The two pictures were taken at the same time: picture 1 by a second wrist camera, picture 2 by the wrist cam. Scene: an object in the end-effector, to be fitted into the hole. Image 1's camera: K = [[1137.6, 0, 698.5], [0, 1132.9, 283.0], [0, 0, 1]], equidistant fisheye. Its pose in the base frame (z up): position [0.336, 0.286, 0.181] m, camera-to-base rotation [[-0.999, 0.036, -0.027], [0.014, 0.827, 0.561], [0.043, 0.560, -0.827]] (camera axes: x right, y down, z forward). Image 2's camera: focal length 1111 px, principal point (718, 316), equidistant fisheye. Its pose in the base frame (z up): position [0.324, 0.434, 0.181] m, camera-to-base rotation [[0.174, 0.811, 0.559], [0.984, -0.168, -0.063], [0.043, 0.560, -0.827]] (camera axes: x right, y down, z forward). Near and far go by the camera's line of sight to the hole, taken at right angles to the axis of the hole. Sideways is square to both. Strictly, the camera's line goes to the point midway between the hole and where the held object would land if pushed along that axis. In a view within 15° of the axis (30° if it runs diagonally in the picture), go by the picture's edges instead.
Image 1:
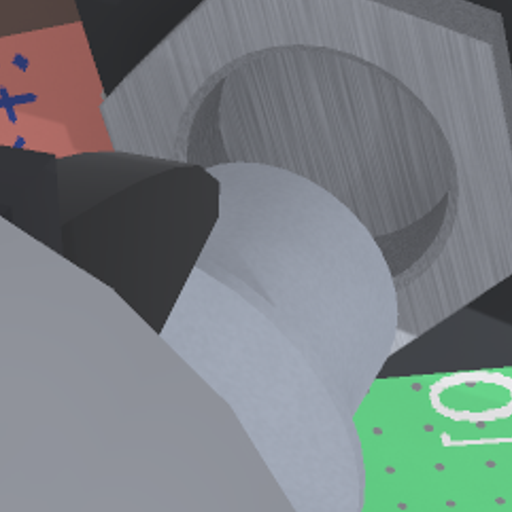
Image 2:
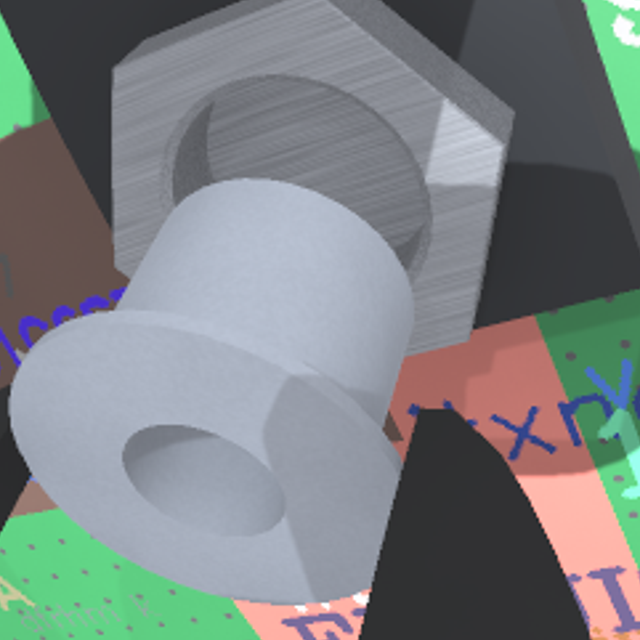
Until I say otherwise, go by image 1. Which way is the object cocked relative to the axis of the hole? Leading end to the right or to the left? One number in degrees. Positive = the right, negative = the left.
9
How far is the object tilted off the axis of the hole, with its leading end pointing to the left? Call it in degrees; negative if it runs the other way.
-9
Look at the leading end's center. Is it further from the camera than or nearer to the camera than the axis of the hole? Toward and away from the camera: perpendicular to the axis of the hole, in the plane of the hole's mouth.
Further
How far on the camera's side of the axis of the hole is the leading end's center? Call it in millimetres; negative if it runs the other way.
-4.7
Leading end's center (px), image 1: (268, 289)
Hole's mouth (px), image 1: (311, 183)
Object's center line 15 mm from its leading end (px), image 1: (220, 349)
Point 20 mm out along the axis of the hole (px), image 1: (276, 256)
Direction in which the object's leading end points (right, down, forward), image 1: [0.10, -0.49, 0.87]
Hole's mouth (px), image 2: (291, 210)
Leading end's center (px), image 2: (282, 290)
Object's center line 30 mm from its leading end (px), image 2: (212, 459)
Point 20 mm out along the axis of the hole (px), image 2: (251, 280)
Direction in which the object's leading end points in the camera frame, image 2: [0.01, -0.68, 0.74]
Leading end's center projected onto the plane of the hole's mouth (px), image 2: (321, 215)
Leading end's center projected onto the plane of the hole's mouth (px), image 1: (305, 210)
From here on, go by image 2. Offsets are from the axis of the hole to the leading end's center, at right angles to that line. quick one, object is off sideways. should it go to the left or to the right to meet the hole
to the left
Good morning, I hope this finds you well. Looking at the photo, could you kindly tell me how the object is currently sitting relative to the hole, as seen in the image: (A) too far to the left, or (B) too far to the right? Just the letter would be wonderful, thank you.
B
